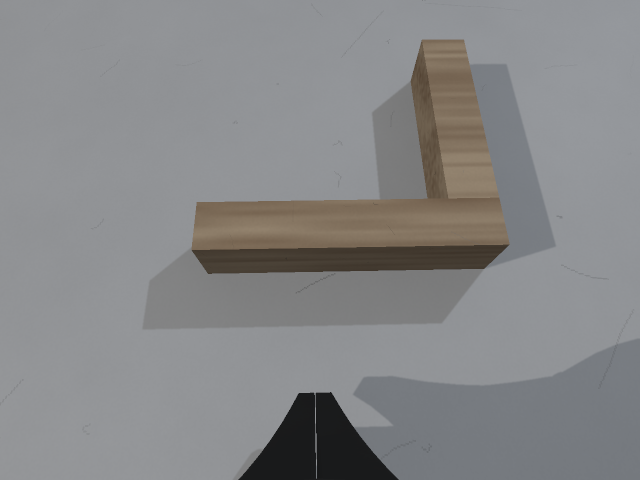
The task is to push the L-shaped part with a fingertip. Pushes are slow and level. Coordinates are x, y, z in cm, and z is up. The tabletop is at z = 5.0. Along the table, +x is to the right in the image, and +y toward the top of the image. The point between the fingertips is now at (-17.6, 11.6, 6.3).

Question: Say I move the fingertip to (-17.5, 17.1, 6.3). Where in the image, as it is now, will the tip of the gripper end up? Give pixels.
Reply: (317, 212)

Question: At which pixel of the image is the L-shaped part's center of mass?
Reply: (393, 189)

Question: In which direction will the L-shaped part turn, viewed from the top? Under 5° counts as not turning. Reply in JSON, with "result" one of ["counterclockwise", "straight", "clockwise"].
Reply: {"result": "clockwise"}

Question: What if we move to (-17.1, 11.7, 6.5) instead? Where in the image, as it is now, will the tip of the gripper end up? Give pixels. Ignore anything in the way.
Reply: (335, 393)
